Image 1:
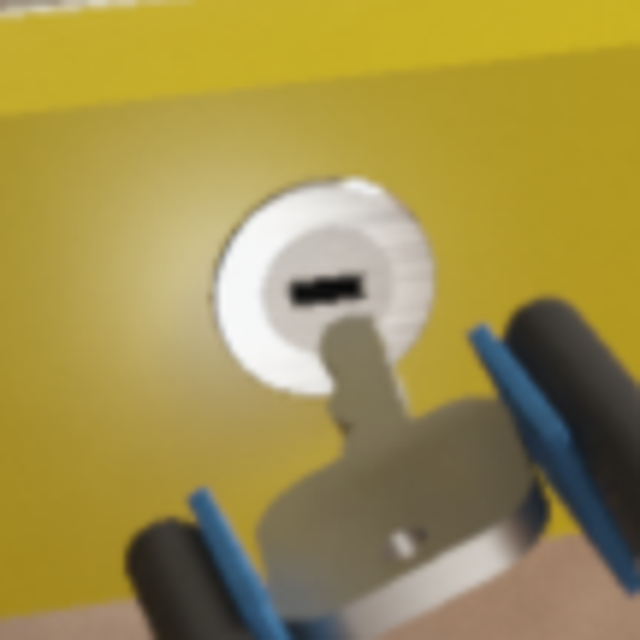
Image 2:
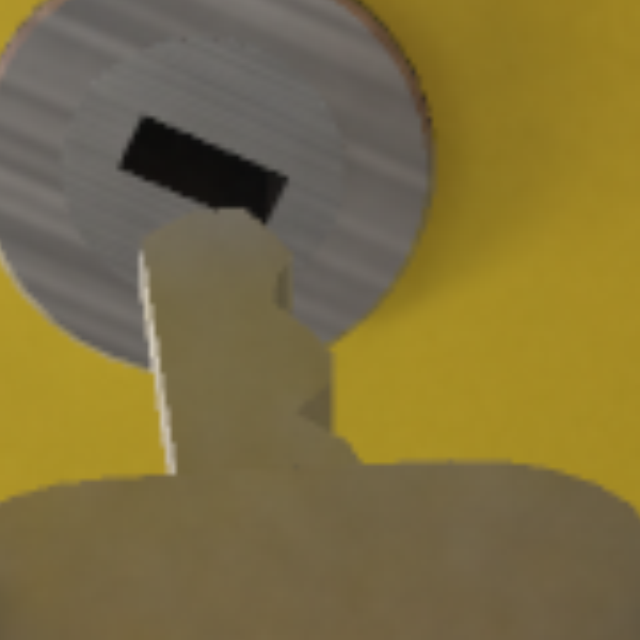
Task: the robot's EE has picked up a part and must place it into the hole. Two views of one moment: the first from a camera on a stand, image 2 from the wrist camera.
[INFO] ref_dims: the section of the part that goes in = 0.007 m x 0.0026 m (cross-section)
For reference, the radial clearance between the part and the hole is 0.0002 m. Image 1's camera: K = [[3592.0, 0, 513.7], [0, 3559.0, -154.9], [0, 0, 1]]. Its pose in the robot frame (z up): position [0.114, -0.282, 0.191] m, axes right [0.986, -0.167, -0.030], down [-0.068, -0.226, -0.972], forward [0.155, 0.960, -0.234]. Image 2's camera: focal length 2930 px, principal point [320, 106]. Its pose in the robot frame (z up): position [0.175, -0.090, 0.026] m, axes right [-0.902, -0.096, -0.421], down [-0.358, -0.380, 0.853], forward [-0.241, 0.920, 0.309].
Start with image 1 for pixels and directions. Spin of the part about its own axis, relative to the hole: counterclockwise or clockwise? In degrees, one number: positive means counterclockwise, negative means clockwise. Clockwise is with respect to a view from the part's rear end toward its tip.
25
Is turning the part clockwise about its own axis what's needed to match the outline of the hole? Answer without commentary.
yes
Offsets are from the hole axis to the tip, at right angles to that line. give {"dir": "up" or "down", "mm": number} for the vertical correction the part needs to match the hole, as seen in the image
{"dir": "up", "mm": 0.8}
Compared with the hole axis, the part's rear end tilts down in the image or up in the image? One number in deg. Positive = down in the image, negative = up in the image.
4
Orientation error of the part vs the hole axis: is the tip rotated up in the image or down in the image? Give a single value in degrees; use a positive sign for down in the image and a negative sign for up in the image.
-4
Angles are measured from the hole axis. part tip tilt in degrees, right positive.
6
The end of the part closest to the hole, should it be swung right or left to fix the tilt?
It should be swung left.
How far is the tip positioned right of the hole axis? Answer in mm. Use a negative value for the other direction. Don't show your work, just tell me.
-0.8
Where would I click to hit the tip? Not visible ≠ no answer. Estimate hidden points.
[340, 330]
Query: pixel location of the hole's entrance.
[327, 290]
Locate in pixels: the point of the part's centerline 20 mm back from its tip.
[370, 426]
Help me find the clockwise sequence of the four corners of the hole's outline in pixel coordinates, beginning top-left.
[287, 280], [364, 270], [366, 299], [289, 309]
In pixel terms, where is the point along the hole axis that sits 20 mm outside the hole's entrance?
[378, 365]
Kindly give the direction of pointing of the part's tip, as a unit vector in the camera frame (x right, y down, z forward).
[-0.17, -0.28, 0.94]
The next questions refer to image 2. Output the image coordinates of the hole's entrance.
[203, 172]
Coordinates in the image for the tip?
[218, 237]
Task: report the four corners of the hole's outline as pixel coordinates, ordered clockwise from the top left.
[142, 113], [289, 177], [263, 230], [117, 167]
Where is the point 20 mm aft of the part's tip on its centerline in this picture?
[263, 438]
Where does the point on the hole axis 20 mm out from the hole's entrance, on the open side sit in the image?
[181, 354]
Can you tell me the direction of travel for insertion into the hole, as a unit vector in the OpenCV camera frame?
[0.01, -0.34, 0.94]
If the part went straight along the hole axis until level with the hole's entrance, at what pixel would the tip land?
[226, 165]
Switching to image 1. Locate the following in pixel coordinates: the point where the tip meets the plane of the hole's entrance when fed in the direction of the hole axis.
[319, 298]
